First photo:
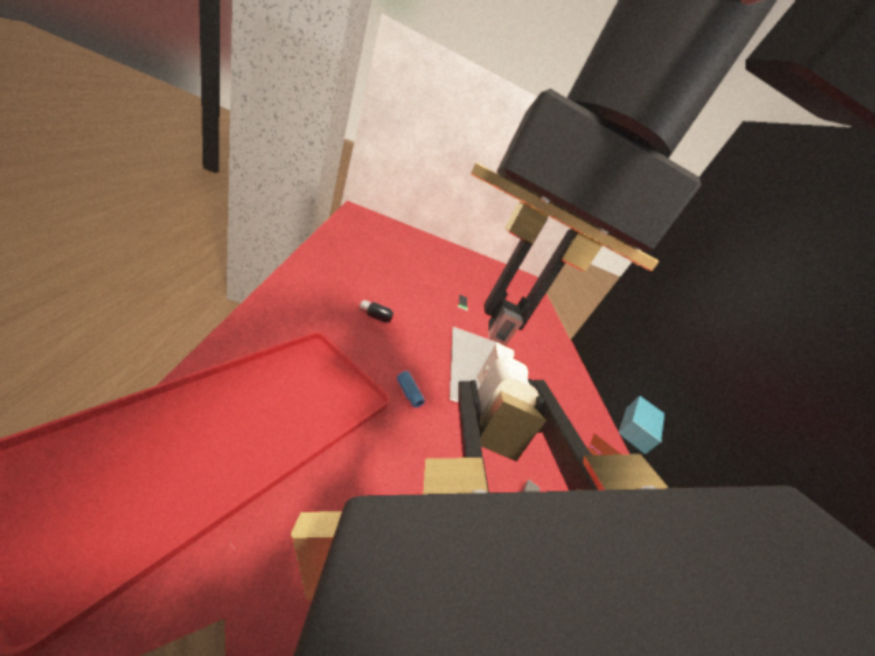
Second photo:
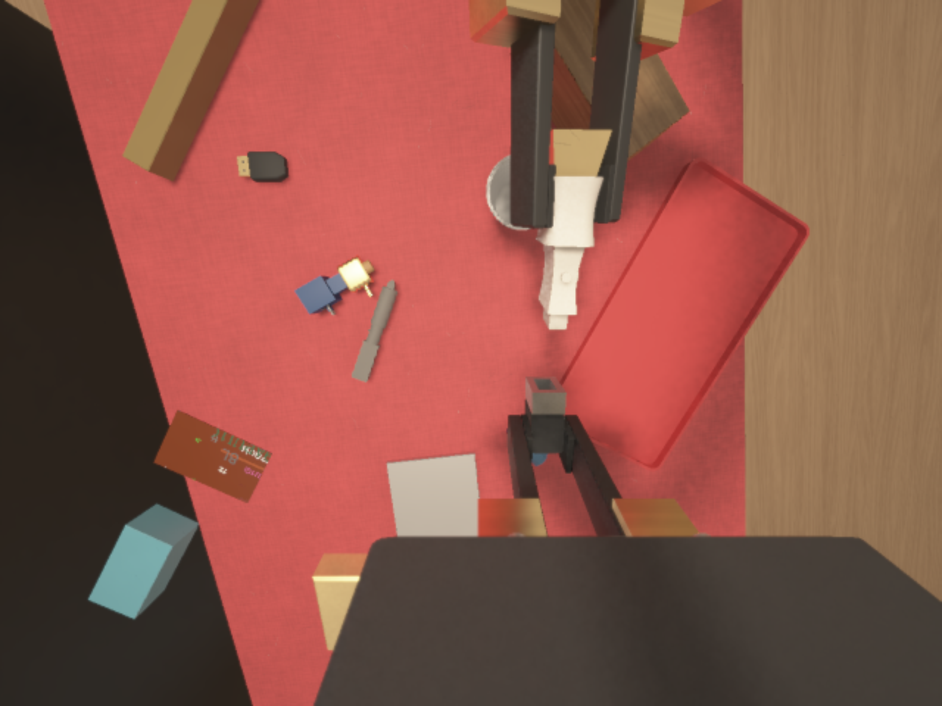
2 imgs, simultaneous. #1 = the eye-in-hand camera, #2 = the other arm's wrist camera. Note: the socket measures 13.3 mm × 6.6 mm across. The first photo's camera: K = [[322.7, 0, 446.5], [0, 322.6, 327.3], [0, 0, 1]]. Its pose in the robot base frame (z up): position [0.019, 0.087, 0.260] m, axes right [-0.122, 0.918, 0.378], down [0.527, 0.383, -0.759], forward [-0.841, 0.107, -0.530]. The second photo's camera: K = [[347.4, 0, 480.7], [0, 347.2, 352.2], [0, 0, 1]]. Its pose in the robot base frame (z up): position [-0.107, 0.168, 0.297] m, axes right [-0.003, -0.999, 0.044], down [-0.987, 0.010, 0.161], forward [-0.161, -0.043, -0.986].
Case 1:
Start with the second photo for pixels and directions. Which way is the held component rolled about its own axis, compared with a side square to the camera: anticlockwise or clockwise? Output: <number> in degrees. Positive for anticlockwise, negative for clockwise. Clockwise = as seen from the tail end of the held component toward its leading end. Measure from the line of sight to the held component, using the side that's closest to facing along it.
12.8

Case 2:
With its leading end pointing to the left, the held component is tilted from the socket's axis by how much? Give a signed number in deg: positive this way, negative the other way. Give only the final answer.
3.0

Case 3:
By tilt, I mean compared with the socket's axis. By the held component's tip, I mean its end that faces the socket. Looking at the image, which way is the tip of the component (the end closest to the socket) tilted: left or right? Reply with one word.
left

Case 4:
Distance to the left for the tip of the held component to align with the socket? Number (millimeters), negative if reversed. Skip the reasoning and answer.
2.4

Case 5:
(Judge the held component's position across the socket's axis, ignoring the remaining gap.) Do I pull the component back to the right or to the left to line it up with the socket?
left

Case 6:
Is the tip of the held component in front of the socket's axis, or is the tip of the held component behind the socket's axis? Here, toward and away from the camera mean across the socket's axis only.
behind

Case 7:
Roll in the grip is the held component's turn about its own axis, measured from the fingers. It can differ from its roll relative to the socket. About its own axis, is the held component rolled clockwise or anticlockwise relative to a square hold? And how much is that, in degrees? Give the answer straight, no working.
26.6 deg clockwise

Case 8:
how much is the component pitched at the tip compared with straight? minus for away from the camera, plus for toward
-9.5°

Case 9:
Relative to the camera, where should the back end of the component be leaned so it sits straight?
Away from the camera
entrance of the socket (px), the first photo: x=505, y=330
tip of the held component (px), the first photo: x=493, y=358
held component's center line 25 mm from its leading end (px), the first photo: x=498, y=382
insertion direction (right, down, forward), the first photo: [0.10, -0.48, 0.87]
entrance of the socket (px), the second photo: x=544, y=384
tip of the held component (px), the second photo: x=554, y=323
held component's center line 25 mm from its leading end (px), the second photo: x=561, y=256
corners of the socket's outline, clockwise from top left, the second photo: x=533, y=378, x=550, y=378, x=557, y=390, x=538, y=390
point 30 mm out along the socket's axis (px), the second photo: x=548, y=302
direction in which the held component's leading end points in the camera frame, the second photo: [-0.02, 0.92, 0.39]
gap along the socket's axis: 21.3 mm
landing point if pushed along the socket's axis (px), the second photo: x=551, y=377
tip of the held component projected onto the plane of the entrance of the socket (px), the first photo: x=492, y=338

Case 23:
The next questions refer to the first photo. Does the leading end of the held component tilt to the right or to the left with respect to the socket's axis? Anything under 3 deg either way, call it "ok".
left
